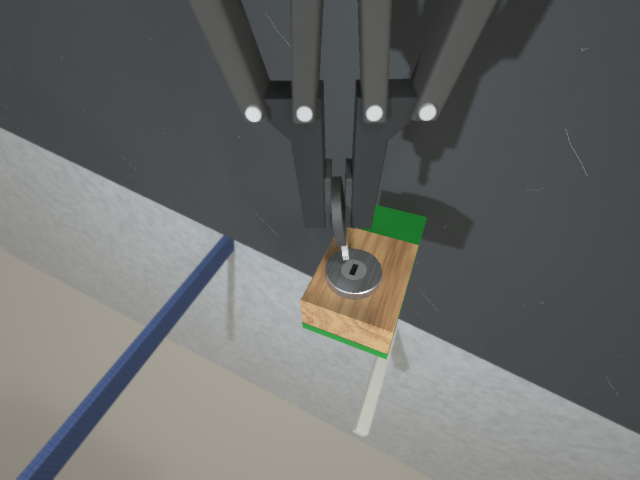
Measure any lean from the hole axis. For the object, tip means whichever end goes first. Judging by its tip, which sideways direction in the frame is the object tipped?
Right
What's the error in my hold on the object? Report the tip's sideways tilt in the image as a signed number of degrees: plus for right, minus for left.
6°
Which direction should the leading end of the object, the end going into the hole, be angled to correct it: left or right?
left
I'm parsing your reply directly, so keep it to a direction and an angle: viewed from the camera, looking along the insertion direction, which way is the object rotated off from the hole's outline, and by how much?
counterclockwise 20°
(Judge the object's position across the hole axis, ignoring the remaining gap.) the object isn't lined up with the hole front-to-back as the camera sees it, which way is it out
forward, toward the camera
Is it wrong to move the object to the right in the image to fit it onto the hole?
No
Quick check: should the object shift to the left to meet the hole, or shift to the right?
It should shift to the right.
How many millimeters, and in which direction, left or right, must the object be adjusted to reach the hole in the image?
4 mm, right
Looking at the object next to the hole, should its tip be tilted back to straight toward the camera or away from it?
Its tip should be tilted back toward the camera.
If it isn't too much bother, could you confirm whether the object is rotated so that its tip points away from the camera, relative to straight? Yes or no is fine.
Yes
